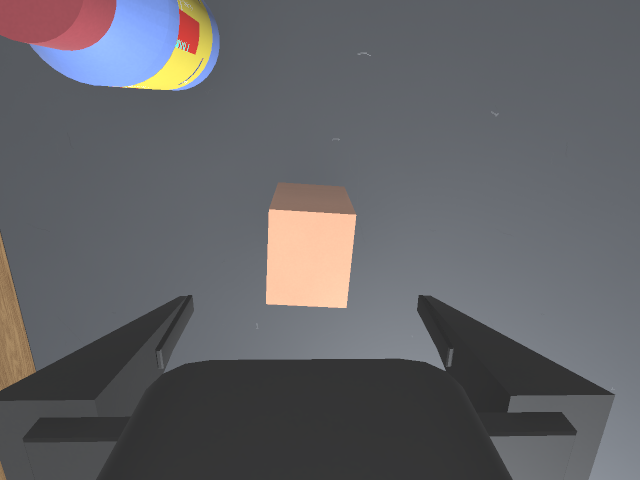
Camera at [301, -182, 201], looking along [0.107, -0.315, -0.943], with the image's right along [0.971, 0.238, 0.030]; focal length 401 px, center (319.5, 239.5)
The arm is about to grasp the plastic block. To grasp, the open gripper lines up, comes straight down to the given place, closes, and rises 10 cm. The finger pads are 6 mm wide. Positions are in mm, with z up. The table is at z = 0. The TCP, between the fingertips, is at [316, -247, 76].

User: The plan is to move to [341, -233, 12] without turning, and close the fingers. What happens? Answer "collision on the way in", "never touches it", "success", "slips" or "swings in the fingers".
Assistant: collision on the way in

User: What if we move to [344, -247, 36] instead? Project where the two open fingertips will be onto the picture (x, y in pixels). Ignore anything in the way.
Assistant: [280, 271] and [452, 271]

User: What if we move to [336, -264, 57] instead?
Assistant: [248, 327] and [437, 326]

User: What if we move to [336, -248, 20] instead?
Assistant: [267, 256] and [426, 257]
